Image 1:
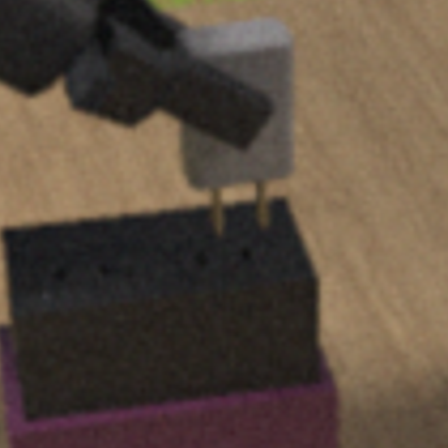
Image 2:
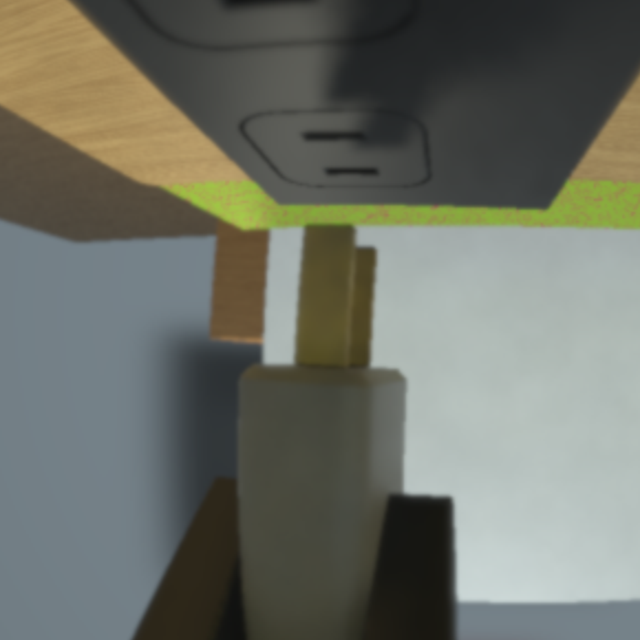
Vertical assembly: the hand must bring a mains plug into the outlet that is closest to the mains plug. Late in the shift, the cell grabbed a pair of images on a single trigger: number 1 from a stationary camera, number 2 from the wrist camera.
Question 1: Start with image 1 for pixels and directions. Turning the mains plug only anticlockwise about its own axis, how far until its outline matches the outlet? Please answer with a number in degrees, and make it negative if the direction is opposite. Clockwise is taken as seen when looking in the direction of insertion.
-4
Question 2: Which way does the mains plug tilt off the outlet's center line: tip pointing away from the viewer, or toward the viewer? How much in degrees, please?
1 deg away
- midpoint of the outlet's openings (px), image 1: [223, 256]
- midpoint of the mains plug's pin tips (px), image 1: [239, 225]
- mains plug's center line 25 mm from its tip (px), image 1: [237, 148]
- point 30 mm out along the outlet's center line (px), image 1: [220, 163]
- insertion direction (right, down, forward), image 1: [-0.02, 0.85, 0.53]
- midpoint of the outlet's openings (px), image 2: [343, 155]
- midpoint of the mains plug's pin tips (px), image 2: [344, 236]
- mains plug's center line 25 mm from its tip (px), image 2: [333, 429]
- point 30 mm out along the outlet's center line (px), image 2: [330, 397]
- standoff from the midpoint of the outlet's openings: 9.5 mm
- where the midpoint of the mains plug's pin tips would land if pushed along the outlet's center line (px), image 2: [349, 167]
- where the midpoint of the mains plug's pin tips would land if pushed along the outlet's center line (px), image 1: [240, 254]
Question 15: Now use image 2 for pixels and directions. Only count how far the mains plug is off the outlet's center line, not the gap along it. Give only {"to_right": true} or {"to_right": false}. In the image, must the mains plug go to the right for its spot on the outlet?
{"to_right": false}
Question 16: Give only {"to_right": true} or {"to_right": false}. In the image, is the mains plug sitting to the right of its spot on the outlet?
{"to_right": true}
